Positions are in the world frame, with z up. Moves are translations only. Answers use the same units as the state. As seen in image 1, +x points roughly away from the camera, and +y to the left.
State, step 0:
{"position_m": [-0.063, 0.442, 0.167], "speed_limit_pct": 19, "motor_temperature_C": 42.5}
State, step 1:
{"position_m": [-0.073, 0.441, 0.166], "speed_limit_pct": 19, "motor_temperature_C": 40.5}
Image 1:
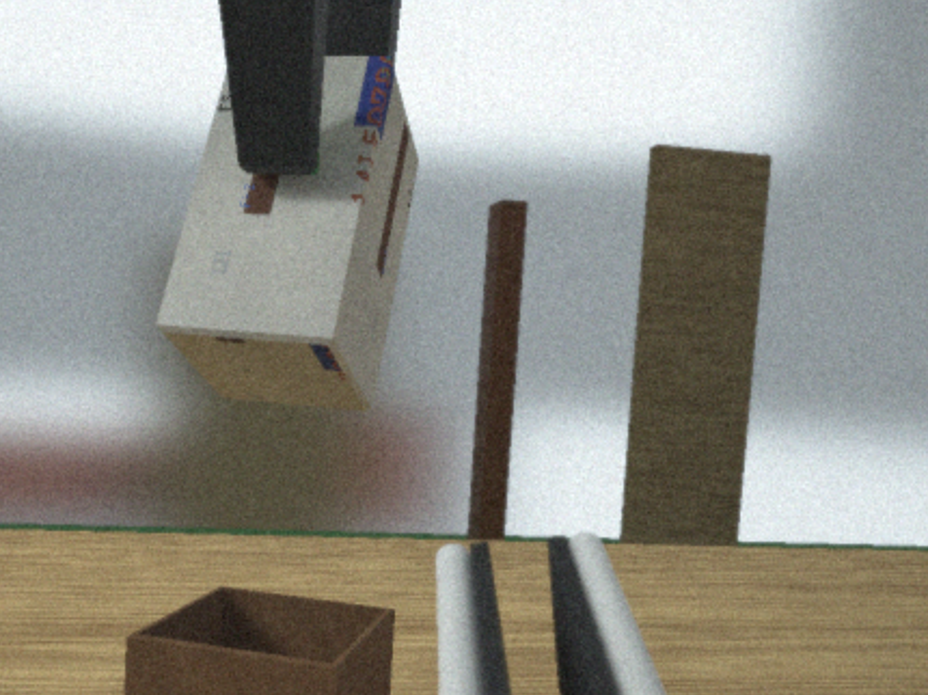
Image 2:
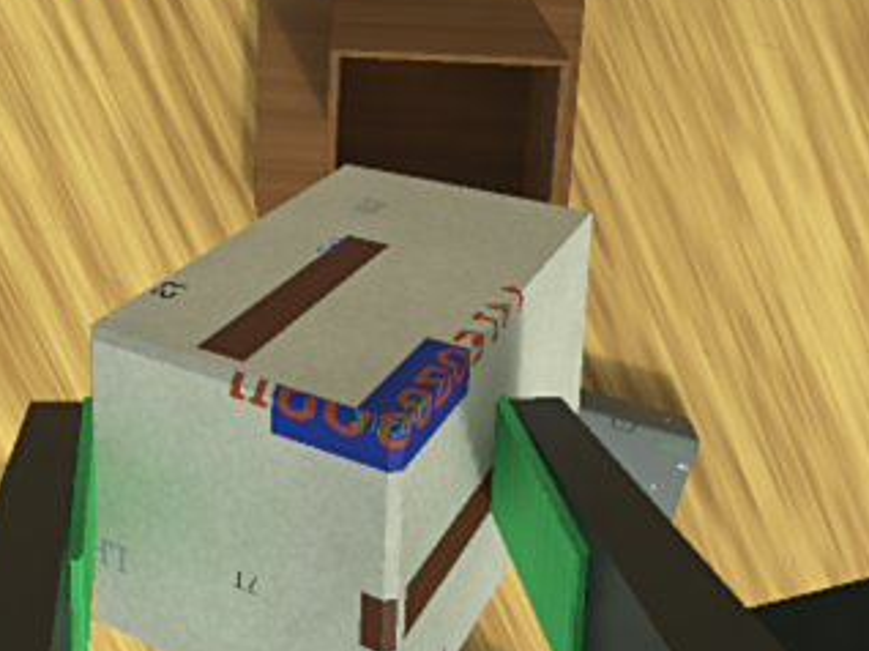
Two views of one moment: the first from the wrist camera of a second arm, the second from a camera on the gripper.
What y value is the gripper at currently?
0.441

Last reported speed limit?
19%
